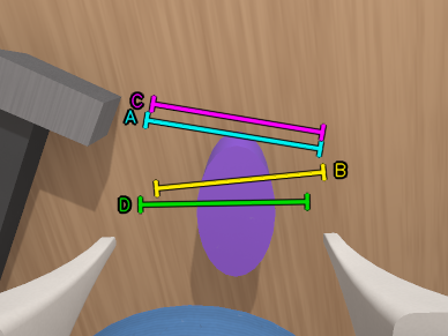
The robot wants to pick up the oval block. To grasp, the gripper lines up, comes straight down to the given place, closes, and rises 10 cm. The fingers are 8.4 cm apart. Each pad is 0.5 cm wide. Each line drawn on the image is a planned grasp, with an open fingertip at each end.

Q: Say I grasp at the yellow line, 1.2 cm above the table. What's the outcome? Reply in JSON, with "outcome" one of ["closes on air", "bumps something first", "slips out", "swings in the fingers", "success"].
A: {"outcome": "success"}
